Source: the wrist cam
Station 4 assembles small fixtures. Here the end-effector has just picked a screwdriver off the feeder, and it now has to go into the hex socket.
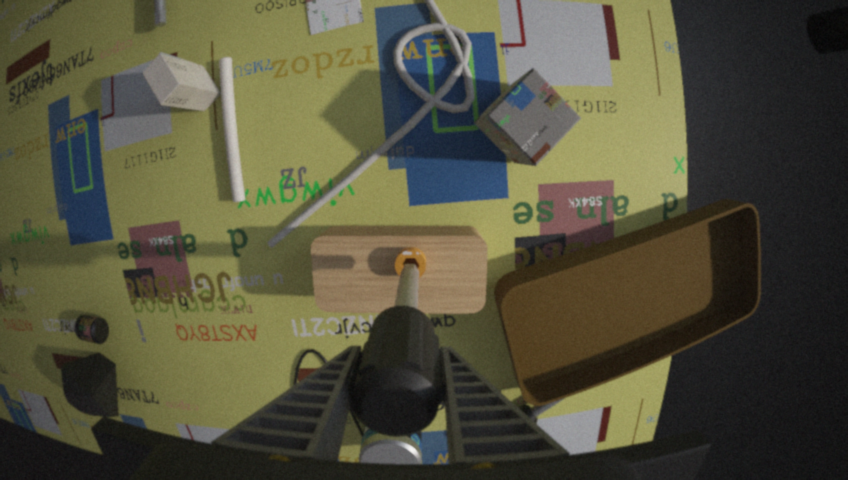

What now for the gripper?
It's lined up and straight, so slide it straight in.

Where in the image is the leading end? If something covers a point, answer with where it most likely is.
[409, 271]

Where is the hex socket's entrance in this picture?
[410, 265]

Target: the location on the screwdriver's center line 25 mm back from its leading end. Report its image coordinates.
[408, 287]

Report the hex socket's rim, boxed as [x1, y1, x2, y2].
[401, 257, 419, 273]

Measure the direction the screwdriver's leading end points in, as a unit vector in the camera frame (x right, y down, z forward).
[0.00, -0.22, 0.98]

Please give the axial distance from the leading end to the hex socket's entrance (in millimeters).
10

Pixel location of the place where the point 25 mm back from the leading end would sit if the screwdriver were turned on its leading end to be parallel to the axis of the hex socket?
[408, 287]

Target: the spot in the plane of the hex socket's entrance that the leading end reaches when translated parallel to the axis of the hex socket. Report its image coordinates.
[410, 265]

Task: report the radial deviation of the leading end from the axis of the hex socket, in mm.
0
